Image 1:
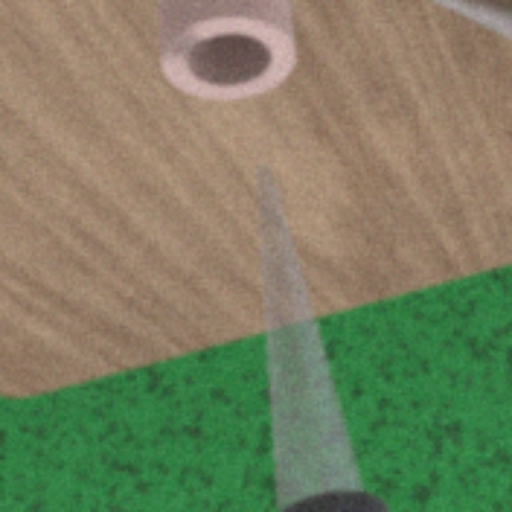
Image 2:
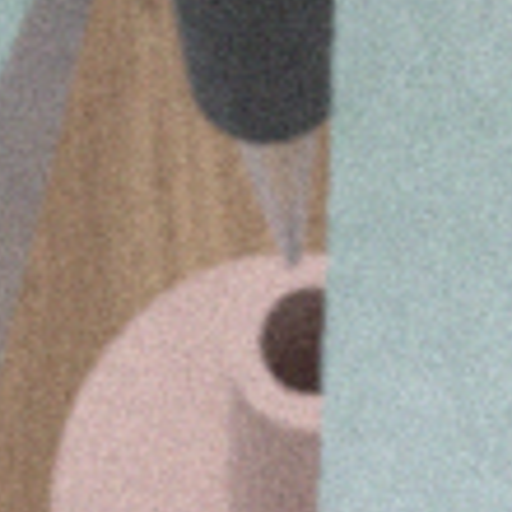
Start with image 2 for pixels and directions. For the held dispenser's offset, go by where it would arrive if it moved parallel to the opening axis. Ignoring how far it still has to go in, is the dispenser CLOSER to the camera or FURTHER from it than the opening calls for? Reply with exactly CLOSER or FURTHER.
FURTHER

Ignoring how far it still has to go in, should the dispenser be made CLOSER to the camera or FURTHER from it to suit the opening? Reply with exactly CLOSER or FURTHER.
CLOSER

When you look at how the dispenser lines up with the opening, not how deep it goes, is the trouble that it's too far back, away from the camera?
Yes

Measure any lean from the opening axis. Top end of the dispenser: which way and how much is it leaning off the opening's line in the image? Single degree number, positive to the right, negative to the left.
-4°

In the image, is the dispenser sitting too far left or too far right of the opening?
Left

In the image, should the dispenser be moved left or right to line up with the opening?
Right

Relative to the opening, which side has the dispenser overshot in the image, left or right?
Left

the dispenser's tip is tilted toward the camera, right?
no
